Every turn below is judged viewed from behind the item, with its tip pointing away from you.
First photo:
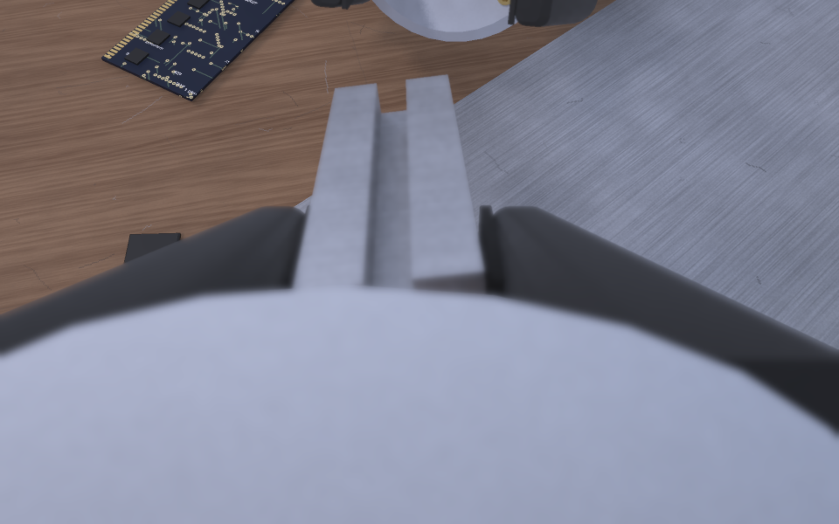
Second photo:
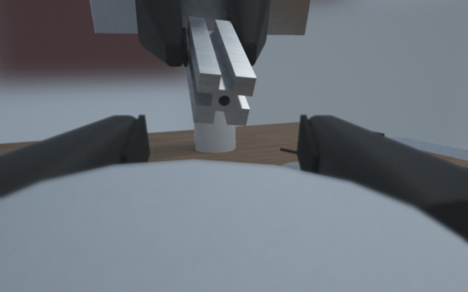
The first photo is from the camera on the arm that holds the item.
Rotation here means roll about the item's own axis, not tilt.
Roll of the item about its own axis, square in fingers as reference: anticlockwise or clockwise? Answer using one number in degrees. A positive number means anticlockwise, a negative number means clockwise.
7

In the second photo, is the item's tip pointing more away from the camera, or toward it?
toward

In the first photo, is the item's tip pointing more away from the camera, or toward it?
away
